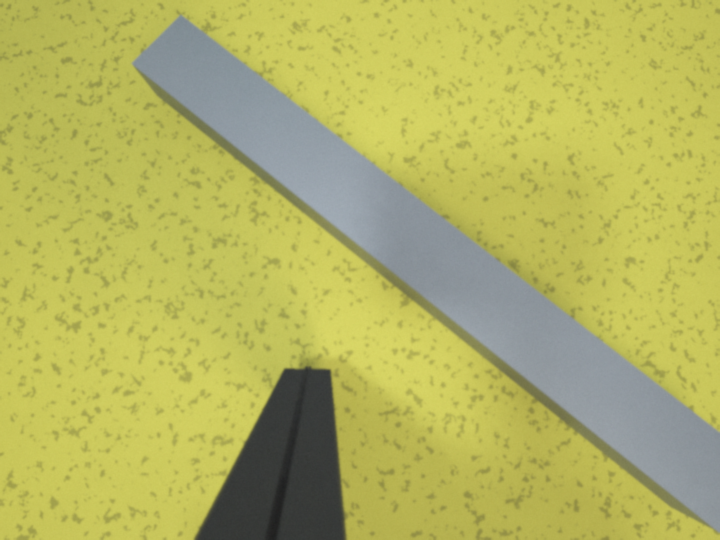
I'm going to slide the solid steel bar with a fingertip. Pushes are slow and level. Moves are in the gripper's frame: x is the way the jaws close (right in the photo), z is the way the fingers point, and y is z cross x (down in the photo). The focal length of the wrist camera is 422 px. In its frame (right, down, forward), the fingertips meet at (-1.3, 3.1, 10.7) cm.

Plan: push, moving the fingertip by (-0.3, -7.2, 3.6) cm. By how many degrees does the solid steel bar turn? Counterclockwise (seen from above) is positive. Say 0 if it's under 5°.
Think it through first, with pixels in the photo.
The push goes from (308, 391) to (309, 96).
In the photo, it goes mostly up.
The center of mass is at (422, 257).
The push's line passes left of the center of mass.
Pushing up, left of the center of mass, turns it clockwise.
Answer: -18
